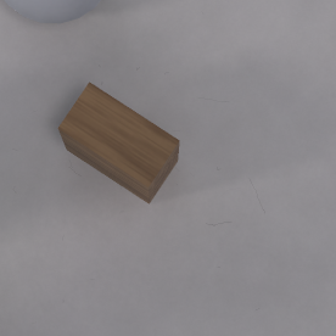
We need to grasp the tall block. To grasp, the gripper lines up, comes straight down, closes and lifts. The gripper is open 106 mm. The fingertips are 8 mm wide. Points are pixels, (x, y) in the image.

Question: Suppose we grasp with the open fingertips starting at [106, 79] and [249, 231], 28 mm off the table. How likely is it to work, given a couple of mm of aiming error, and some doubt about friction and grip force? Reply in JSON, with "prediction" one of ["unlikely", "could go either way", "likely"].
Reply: {"prediction": "unlikely"}
